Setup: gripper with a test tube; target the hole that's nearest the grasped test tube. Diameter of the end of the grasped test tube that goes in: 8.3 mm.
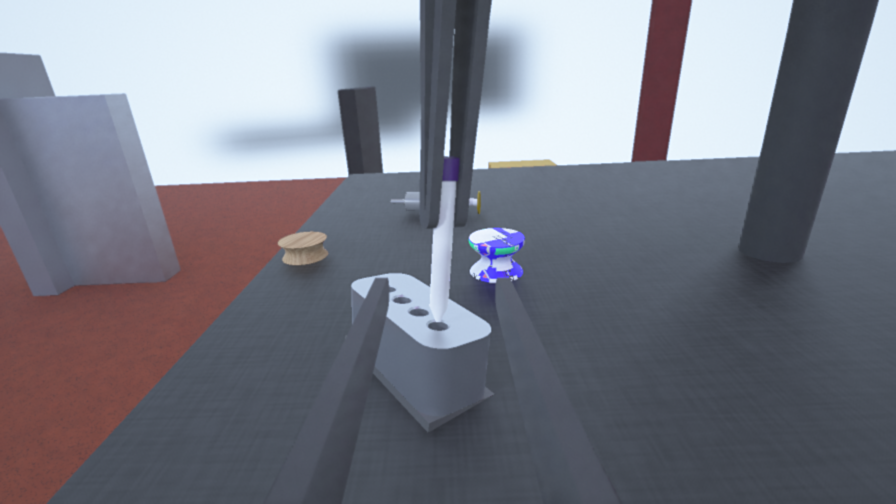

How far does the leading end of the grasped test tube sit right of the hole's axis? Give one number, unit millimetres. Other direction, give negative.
-0.3

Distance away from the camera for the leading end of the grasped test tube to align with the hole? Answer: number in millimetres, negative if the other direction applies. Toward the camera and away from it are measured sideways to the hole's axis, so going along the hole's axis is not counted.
0.2

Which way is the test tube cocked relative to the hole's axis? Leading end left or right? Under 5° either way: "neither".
neither

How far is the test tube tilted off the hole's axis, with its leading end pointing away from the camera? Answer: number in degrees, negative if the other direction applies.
0

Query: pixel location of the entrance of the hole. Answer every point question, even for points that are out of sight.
(438, 324)

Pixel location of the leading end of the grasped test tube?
(437, 321)

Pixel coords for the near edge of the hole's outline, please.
(438, 329)

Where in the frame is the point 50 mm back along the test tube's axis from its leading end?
(444, 213)

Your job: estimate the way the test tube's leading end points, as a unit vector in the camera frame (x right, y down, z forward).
[-0.06, 0.95, 0.32]

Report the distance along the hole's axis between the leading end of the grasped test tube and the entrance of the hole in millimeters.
2.0 mm

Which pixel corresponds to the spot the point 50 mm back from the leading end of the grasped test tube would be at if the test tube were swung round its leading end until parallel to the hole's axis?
(444, 213)

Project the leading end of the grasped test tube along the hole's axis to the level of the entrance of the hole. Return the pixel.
(437, 324)
